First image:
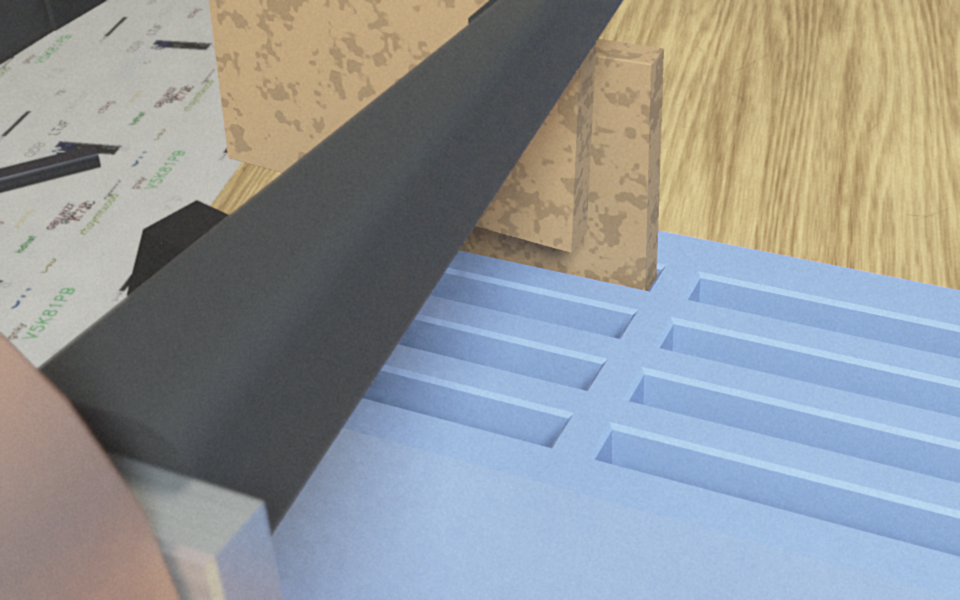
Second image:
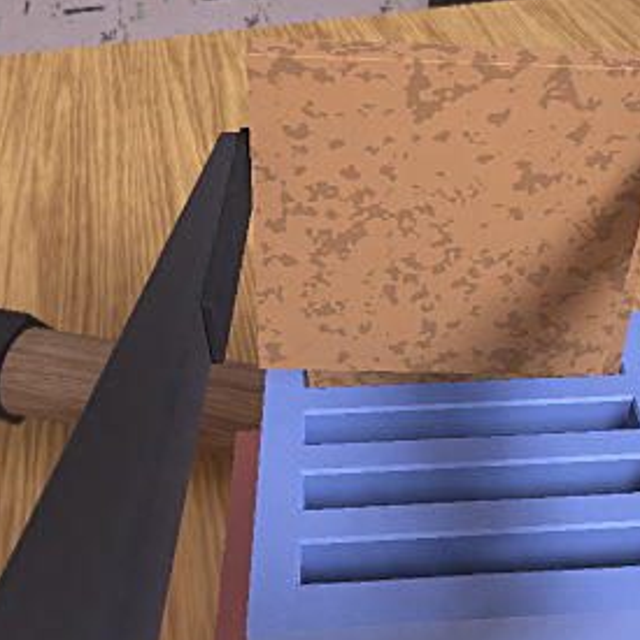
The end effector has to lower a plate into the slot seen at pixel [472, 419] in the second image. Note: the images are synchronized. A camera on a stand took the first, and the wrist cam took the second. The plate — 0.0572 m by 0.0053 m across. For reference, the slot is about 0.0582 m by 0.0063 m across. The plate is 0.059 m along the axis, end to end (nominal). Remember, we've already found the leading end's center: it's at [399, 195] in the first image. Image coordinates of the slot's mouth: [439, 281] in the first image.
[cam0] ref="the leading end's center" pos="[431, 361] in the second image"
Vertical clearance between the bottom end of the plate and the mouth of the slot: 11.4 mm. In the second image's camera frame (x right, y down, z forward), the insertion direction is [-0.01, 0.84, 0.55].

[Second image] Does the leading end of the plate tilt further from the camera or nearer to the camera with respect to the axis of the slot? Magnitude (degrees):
Nearer, 1 degree
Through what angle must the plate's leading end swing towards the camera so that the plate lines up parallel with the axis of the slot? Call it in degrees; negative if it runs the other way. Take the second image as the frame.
-1
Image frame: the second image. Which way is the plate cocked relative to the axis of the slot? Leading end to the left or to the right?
Left
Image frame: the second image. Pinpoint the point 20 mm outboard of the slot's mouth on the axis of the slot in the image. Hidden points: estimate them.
[479, 337]
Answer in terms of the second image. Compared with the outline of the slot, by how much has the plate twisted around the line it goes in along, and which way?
Clockwise, 2°.
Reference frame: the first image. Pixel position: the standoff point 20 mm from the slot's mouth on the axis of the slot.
[430, 162]
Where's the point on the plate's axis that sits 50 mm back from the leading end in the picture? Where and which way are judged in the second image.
[458, 108]
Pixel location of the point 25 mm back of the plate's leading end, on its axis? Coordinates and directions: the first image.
[393, 38]
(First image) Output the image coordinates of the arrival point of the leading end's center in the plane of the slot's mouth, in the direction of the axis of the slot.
[405, 260]
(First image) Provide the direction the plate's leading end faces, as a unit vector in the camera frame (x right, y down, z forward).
[0.00, 0.81, 0.59]
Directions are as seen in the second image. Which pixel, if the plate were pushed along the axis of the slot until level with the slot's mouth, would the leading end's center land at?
[429, 406]
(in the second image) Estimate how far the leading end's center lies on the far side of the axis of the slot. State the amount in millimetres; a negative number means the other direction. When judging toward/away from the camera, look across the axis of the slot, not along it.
2
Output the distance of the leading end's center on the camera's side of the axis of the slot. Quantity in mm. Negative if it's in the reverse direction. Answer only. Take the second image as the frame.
-2
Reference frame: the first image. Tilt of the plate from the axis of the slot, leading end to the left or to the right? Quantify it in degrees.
Left, 2 degrees
